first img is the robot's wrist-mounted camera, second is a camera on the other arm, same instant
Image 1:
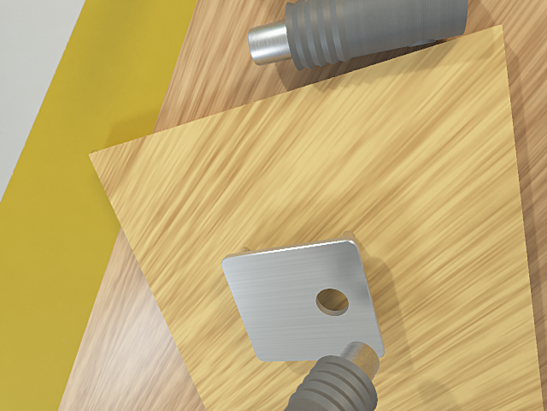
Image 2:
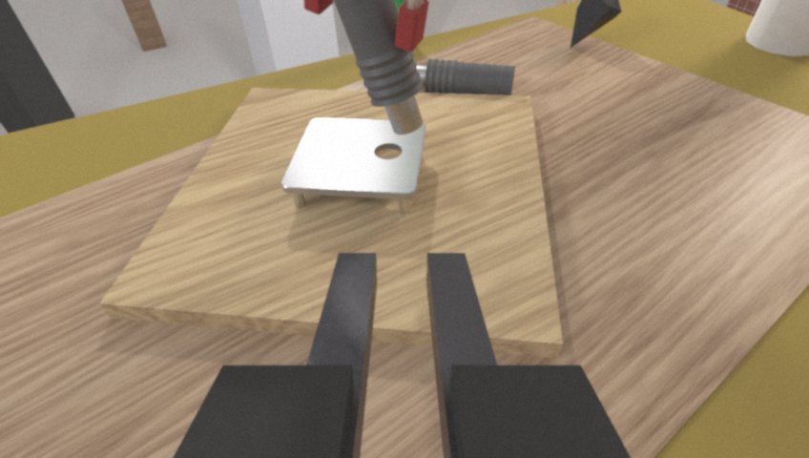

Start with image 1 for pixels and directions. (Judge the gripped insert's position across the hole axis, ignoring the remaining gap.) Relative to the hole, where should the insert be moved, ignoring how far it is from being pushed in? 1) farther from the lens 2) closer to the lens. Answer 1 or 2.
2
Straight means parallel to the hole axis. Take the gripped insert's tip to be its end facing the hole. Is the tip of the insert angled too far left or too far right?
Too far right
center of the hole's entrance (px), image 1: [332, 302]
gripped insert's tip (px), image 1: [362, 356]
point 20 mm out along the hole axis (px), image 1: [324, 335]
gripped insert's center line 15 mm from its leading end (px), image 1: [344, 384]
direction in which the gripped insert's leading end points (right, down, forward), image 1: [0.57, -0.31, 0.76]
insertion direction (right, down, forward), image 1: [0.28, -0.37, 0.89]
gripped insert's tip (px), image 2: [408, 127]
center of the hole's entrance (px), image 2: [387, 151]
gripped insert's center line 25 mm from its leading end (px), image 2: [388, 71]
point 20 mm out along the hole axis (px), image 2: [385, 113]
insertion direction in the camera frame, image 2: [0.04, 0.71, 0.70]
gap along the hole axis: 19.9 mm
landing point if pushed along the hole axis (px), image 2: [409, 165]
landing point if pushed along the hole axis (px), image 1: [365, 320]
